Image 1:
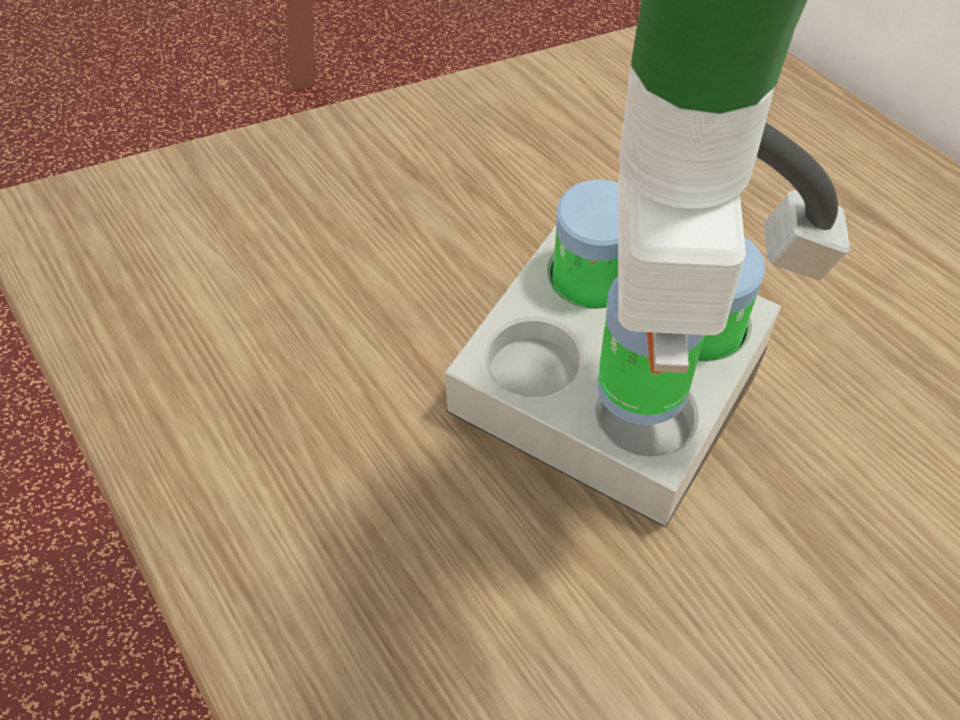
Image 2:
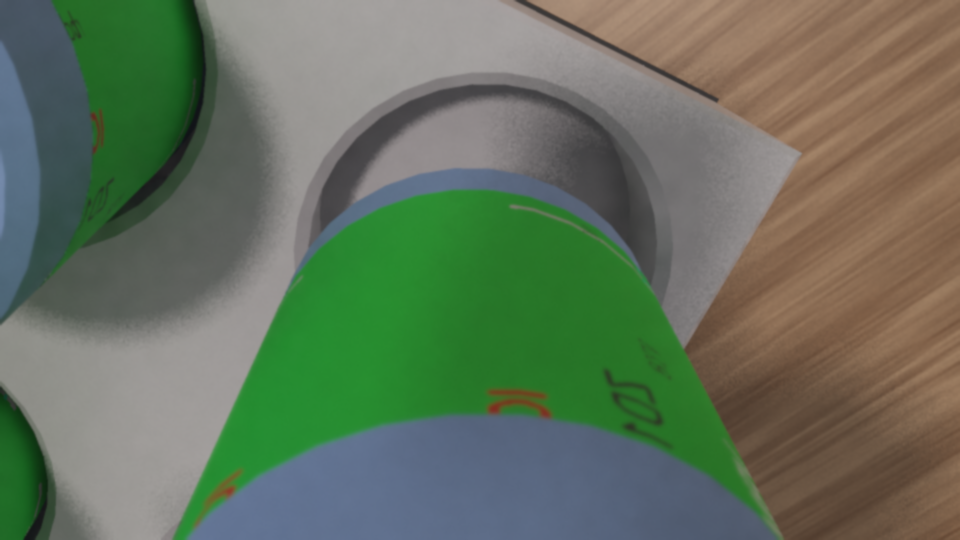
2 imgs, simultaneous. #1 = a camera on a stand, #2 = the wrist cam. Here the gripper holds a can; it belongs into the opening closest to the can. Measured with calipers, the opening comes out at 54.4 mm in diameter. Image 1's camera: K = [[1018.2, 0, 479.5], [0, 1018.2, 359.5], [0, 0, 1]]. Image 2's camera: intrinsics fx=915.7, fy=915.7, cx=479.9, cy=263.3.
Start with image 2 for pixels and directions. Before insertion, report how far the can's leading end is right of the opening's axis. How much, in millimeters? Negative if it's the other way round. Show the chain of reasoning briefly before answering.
Leading end at [469, 344], opening at [485, 263]
Gap along the axis ≈ 18.7 mm
Pushed straight in, it lands at [461, 292]
Its miss has a component of 29.1 px left
Scale that way ≈ 6.46 px/mm
Offset = 29.1 / 6.46 = 4.5 mm
=> -4.5

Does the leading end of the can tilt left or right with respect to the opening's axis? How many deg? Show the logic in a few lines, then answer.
Leading end at [469, 344]
30 mm back along its center line: [472, 468]
If it were straight, that would be at [486, 466]
The difference has a component of 13.6 px left
At about 9.46 px/mm, that's 13.6 / 9.46 = 1.4 mm
Its back end leans asin(1.4 / 30) = 3° that way, so its leading end points right
=> right, 3°

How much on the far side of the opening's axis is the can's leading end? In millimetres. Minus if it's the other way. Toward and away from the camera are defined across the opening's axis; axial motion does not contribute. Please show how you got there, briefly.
Image 2: leading end at [469, 344], opening at [485, 263]
Image 1: leading end at [642, 388], opening at [647, 412]
Let g be the gap along the axis, d the offset away from image 2's camera, and s the offset to the right in image 2
s ≈ -4.5 mm
In image 2 it looks 10.3 mm out along the axis: 0.36 g + 0.93 d + 0.04 s = 10.3
In image 1 it looks 12.3 mm out along the axis: 0.52 g - 0.29 d - 0.8 s = 12.3
Solving: g = 18.9 mm, d = 3.9 mm
=> 3.9

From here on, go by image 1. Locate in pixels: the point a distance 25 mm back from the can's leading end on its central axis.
[647, 361]

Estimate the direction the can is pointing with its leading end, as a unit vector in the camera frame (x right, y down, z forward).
[0.02, 0.59, 0.80]

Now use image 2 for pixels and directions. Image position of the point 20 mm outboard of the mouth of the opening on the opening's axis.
[497, 315]

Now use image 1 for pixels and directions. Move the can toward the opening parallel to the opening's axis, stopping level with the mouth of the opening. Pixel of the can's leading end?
[638, 405]

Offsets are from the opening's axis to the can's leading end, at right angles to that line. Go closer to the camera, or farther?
Closer.
